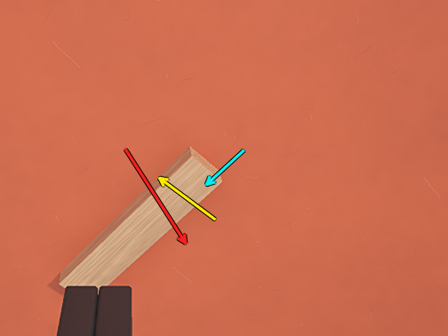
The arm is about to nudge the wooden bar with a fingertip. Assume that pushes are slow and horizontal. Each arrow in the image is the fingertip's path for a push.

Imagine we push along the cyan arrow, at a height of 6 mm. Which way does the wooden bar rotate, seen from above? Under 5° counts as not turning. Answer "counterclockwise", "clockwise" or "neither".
neither
